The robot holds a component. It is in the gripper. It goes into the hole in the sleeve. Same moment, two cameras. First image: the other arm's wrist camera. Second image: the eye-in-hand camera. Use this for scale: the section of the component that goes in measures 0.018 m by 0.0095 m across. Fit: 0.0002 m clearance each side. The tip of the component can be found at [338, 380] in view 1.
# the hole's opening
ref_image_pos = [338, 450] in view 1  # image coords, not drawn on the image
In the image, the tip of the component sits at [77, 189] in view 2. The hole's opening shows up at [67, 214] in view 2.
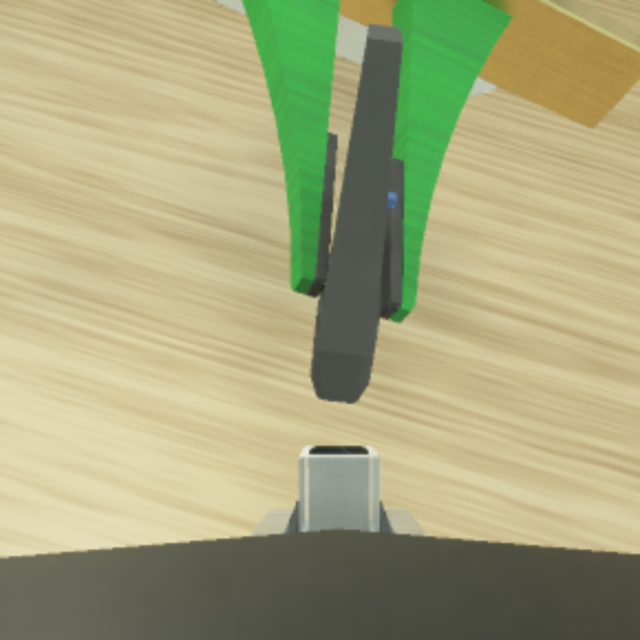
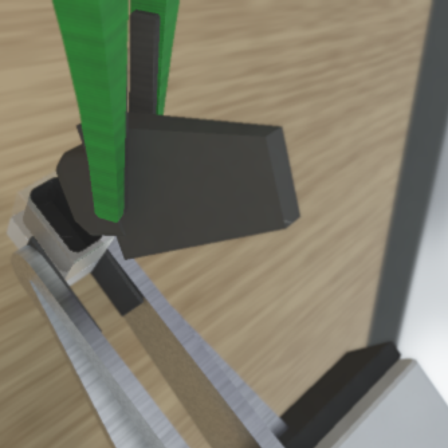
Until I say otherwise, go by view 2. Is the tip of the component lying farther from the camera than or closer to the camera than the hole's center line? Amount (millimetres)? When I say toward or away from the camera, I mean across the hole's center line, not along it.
0.0 mm
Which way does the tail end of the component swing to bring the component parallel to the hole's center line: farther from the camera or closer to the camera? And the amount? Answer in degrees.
12° farther
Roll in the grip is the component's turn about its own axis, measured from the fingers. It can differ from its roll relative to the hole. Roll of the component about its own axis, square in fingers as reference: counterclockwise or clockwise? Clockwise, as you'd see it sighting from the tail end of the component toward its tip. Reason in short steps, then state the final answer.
Across its tip, its midline runs from [66, 159] to [88, 218]
Square in the fingers, that would run from [61, 162] to [93, 215]
So it's rolled about 12° clockwise
=> Clockwise
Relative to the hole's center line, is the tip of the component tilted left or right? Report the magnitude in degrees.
31° left
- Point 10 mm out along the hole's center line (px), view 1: [338, 391]
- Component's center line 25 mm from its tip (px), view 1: [357, 236]
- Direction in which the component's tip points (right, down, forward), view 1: [-0.11, 0.79, 0.60]
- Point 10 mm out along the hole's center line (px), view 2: [76, 193]
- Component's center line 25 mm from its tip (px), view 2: [159, 185]
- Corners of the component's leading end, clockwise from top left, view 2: [53, 166], [78, 153], [100, 211], [76, 225]
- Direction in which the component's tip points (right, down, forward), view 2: [-0.66, -0.14, 0.74]
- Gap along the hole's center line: 11.8 mm
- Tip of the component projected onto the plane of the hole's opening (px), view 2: [66, 214]
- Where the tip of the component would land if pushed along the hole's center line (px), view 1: [338, 450]
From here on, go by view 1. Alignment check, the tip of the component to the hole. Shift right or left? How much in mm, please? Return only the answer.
0.0 mm
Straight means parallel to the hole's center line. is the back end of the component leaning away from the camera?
no
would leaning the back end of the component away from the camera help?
yes
